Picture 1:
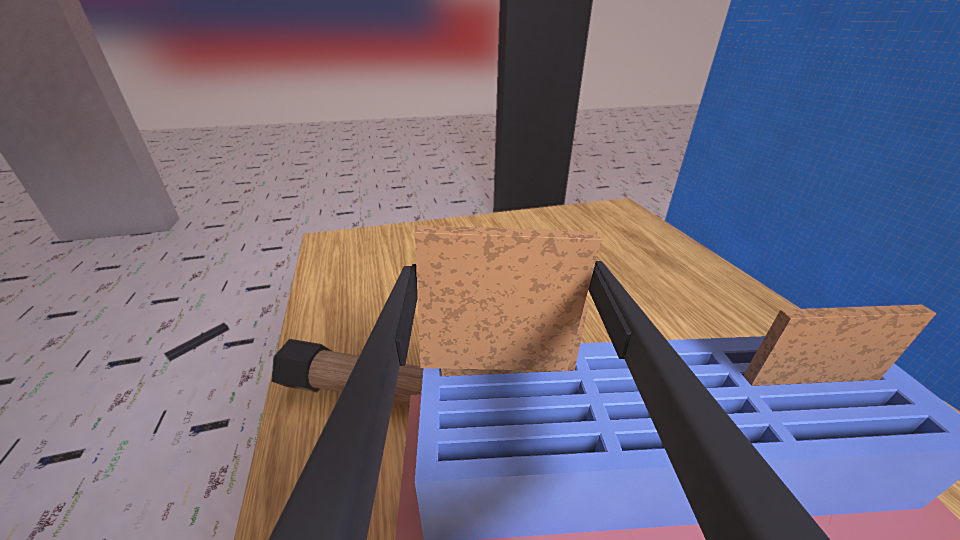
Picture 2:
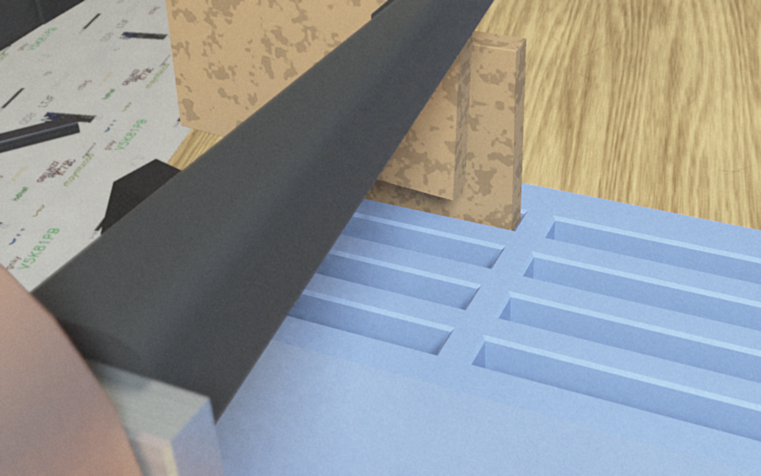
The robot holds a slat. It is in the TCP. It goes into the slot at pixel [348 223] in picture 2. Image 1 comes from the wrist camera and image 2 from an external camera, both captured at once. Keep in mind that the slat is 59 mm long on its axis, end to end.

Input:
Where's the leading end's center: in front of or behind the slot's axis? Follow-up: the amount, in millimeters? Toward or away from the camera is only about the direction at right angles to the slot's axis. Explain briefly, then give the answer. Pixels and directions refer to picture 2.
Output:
Picture 2: leading end at [317, 154], slot at [348, 223]
Picture 1: leading end at [494, 364], slot at [512, 389]
Let g be the gap along the axis, d the offset away from picture 2's camera, and s the offset to the right in picture 2
s ≈ -4.7 mm
In picture 2 it looks 13.0 mm out along the axis: 0.83 g + 0.56 d + 0.01 s = 13.0
In picture 1 it looks -7.8 mm across the axis (right is positive): -0.65 d + 0.76 s = -7.8
Solving: g = 11.3 mm, d = 6.5 mm
=> Behind, 6.5 mm
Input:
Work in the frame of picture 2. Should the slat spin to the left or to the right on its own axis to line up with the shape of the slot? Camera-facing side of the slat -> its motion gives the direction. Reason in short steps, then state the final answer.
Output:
Across its leading end, its midline runs from [188, 119] to [458, 193]
Matched to the slot, that would run from [185, 122] to [461, 190]
So it's rolled about 2° to the left
=> Right
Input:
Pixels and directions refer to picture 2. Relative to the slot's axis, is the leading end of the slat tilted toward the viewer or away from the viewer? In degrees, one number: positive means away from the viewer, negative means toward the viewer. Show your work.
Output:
If it were straight, the slat would be seen about 59° from end-on
It's seen about 58° from end-on
Its upper end leans 59 - 58 = 1° toward the viewer, so its leading end points away from the viewer
=> +1
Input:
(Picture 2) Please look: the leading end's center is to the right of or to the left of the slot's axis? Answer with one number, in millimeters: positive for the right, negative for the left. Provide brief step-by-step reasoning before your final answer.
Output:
Leading end at [317, 154], slot at [348, 223]
Gap along the axis ≈ 11.4 mm
Pushed straight in, it lands at [321, 206]
Its miss has a component of 25.0 px to the left
Scale that way ≈ 5.31 px/mm
Offset = 25.0 / 5.31 = 4.7 mm
=> -4.7
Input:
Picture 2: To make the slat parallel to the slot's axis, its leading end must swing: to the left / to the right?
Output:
Right
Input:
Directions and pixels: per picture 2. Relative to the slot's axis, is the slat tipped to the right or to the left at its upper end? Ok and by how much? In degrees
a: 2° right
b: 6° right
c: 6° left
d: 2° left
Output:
a
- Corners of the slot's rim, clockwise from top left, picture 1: [439, 387], [580, 380], [584, 392], [439, 399]
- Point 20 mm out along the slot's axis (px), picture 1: [514, 354]
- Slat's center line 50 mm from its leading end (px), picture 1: [506, 255]
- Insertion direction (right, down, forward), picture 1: [-0.01, 0.84, 0.55]
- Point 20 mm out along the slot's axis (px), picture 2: [341, 129]
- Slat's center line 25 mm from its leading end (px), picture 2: [311, 30]
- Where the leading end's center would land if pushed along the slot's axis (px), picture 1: [493, 384]
